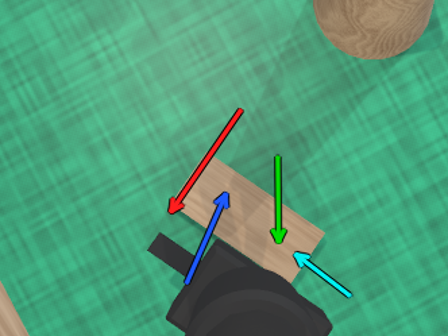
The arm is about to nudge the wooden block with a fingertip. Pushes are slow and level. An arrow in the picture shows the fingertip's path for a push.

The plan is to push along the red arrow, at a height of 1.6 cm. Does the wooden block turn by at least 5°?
Yes
